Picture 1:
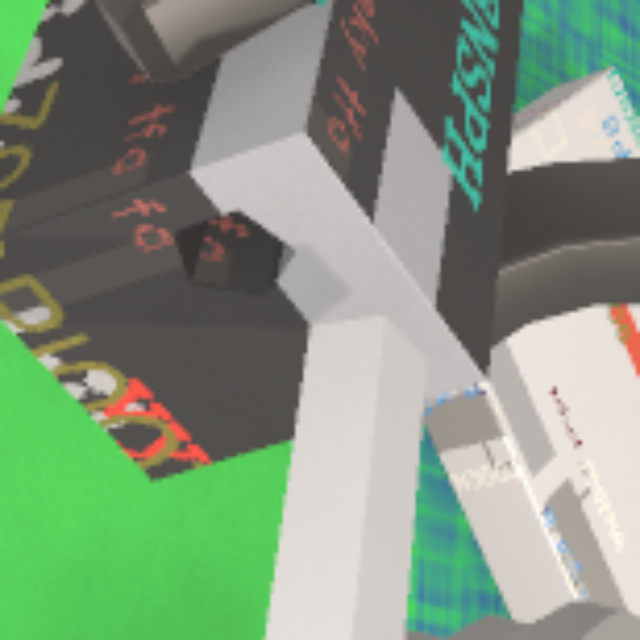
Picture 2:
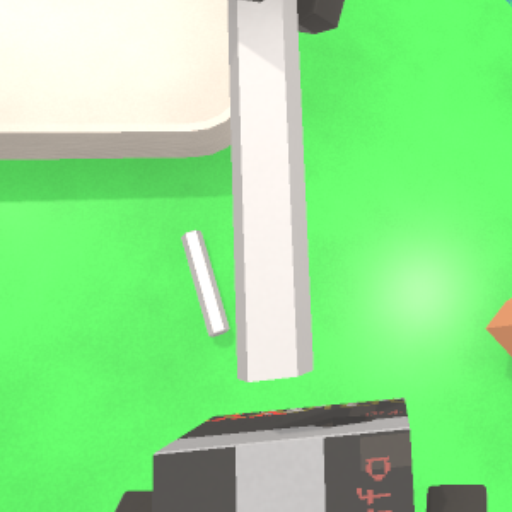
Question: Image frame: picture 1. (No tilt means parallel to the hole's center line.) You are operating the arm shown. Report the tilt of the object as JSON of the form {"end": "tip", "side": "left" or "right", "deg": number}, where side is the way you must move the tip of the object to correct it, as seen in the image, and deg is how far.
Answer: {"end": "tip", "side": "right", "deg": 2}
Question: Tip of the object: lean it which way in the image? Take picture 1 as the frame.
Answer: Right
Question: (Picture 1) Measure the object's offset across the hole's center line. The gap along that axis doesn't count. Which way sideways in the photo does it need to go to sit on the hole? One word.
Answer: left
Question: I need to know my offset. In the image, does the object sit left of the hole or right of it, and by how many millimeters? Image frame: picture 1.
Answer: Right of it, 11.3 mm
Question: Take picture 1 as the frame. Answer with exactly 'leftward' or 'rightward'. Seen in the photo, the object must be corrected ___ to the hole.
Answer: leftward
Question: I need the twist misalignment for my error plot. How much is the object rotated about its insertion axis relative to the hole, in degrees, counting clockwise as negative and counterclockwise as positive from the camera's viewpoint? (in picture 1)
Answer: -14°
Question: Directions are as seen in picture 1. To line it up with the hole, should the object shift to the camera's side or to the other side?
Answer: the camera's side
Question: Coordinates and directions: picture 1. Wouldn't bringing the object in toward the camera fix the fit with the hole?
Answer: Yes
